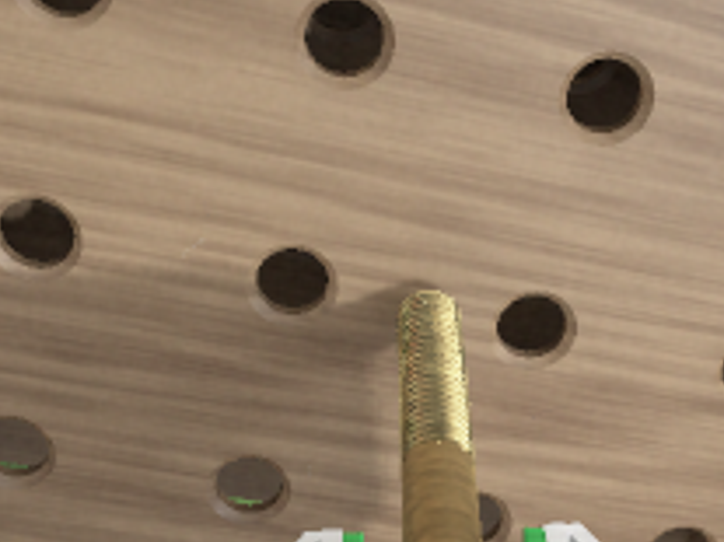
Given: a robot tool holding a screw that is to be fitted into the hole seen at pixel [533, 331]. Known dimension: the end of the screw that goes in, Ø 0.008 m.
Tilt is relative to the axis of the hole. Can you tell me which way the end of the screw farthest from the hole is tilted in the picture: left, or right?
Left

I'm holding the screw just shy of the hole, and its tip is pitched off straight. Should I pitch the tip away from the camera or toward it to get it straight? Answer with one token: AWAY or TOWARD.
AWAY

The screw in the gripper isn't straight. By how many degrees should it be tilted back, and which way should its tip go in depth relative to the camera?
5°, tip away from the camera

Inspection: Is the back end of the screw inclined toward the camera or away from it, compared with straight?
The back end is inclined 5° away from the camera.

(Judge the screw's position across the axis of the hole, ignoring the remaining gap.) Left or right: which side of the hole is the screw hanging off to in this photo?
left

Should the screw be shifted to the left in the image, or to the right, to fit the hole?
It should be shifted to the right.

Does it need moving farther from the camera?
Yes.

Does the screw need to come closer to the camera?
No.
